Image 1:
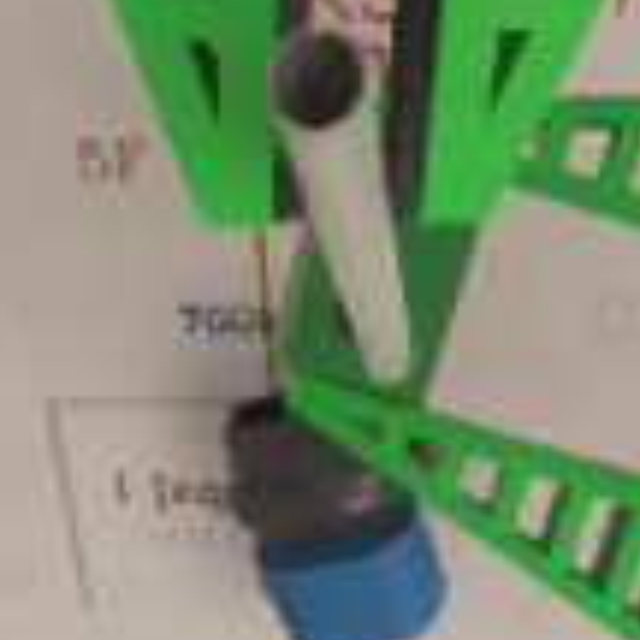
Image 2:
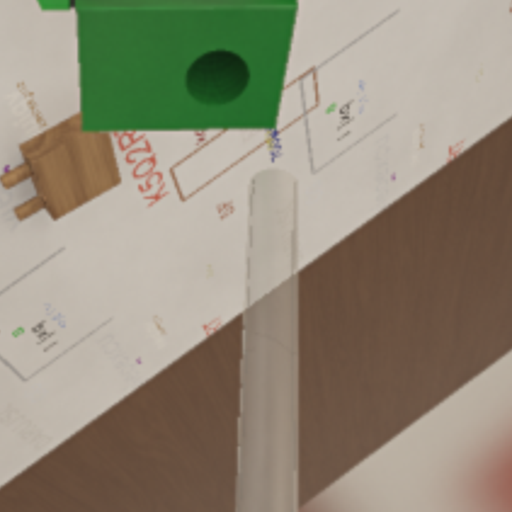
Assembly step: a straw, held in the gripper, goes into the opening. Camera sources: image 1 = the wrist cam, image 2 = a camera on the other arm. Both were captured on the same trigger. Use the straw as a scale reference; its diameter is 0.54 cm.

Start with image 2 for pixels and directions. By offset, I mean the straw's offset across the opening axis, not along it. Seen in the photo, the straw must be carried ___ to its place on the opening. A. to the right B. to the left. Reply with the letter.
B
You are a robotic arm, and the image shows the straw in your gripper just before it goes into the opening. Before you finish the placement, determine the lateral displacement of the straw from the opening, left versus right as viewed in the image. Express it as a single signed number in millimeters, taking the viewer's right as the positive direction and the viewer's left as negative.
+4.1 mm
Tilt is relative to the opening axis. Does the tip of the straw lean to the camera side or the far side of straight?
It leans to the camera side, by 8°.
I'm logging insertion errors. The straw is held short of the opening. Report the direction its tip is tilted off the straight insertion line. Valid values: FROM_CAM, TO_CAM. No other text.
TO_CAM
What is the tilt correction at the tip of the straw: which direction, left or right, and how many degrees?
Left, 11°
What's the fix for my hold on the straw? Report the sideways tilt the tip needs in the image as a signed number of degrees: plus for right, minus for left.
-11°
